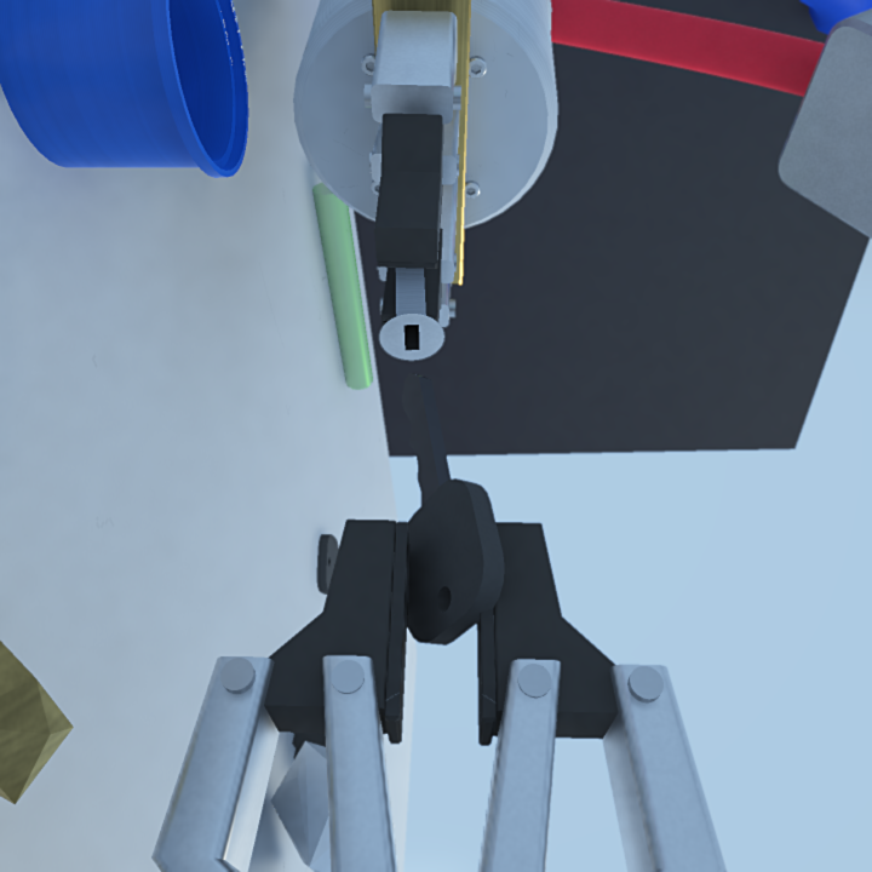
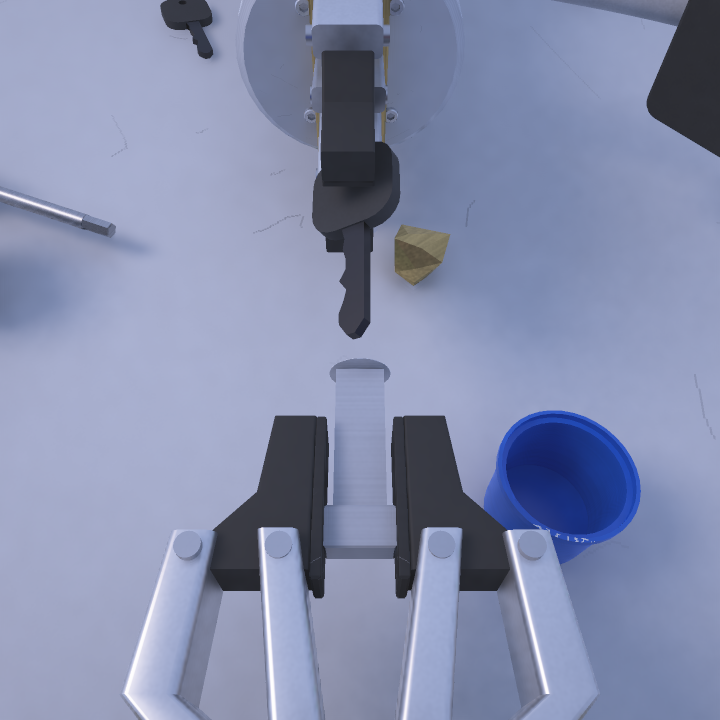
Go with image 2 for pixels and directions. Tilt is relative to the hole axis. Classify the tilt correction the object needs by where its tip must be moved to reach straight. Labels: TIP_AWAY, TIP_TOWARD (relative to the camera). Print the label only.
TIP_TOWARD
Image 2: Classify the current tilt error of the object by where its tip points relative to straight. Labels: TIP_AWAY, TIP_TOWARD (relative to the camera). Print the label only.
TIP_AWAY
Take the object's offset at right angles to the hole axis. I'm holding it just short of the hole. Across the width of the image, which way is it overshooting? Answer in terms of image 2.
To the left.
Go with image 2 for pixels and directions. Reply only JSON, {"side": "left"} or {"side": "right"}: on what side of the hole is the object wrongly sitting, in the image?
{"side": "left"}
